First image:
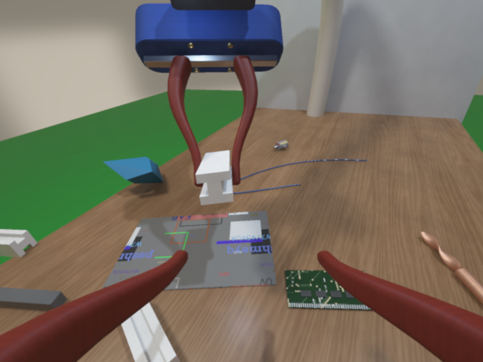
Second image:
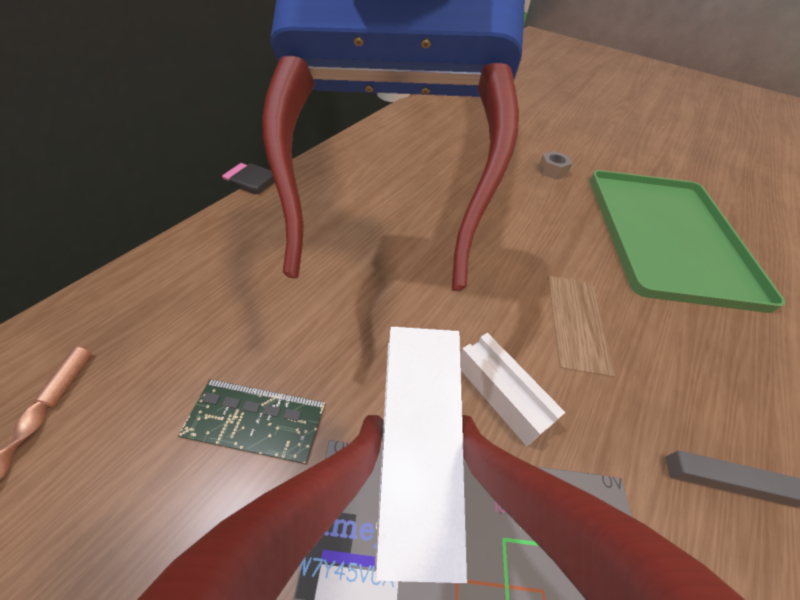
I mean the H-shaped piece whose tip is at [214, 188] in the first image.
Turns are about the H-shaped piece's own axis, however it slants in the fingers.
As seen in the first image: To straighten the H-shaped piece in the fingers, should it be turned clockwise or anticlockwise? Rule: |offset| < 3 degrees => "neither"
Clockwise
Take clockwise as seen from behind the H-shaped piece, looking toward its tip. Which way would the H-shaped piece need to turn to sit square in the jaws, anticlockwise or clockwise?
Anticlockwise
